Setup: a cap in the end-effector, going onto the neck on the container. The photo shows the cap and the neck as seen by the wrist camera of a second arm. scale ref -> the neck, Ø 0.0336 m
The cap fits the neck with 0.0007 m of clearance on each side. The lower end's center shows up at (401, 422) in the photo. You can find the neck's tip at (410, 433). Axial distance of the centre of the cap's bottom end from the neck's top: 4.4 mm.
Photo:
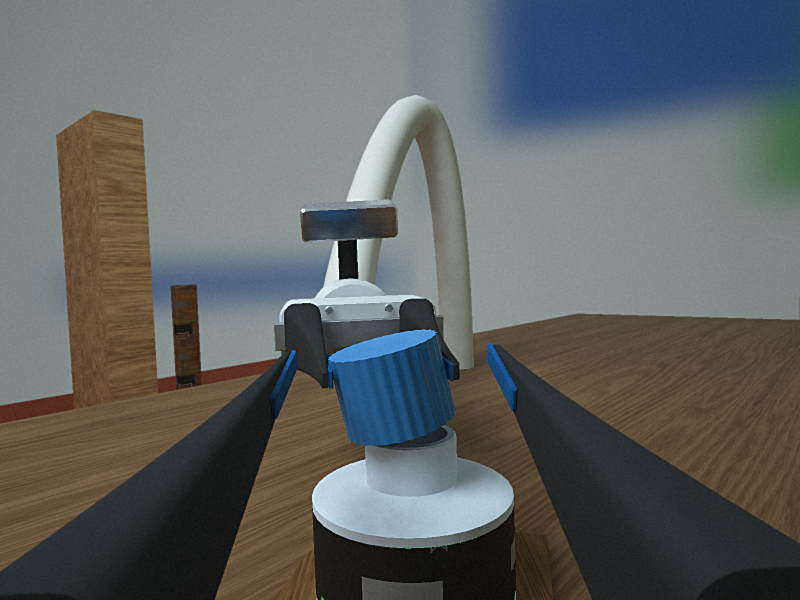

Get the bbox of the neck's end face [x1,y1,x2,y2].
[366, 420, 454, 447]
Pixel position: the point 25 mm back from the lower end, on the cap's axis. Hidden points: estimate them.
(385, 356)
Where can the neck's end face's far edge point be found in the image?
(409, 420)
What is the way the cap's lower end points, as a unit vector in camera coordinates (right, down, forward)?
[0.24, 0.97, 0.09]
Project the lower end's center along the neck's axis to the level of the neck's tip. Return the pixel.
(402, 434)
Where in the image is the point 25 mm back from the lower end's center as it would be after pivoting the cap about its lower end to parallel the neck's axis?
(399, 354)
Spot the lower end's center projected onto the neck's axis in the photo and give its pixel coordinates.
(409, 421)
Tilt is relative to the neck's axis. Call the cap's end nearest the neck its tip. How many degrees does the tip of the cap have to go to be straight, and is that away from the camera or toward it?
2°, toward the camera
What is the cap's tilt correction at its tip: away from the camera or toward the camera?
The tip needs 2° toward the camera.
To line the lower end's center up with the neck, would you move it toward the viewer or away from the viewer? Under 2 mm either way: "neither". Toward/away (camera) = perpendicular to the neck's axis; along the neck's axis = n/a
neither
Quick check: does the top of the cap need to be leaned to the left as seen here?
No.
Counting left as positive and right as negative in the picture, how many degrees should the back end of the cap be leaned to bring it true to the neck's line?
-12°
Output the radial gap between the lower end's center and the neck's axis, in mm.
3.1 mm
